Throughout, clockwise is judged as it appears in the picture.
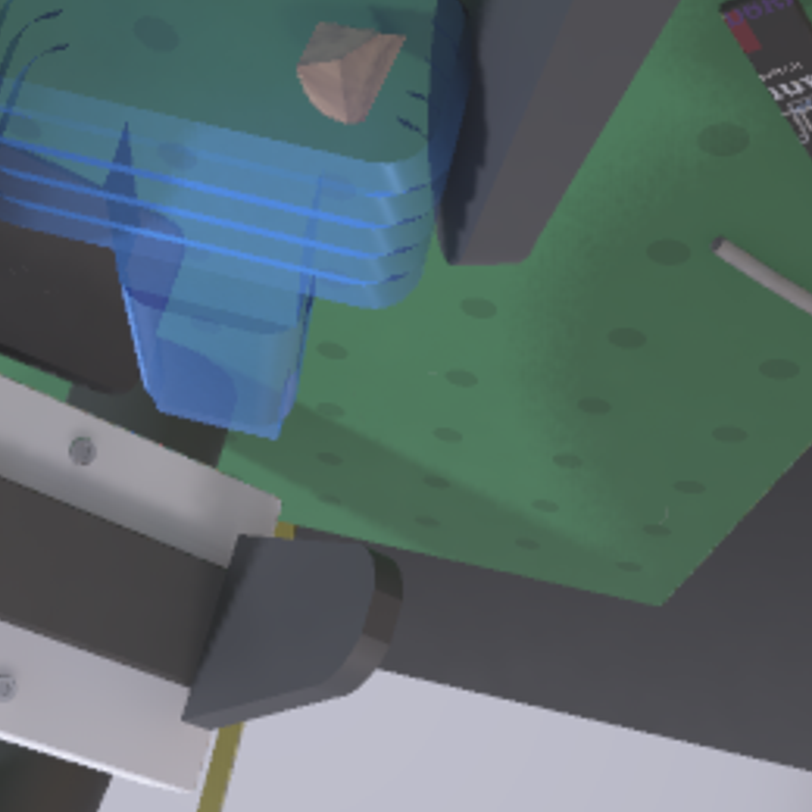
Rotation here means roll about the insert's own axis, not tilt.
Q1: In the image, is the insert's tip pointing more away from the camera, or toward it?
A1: Away

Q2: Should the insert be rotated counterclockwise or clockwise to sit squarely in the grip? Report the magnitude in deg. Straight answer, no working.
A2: 17 deg counterclockwise

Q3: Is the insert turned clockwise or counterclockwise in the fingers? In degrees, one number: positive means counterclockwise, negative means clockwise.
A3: -17
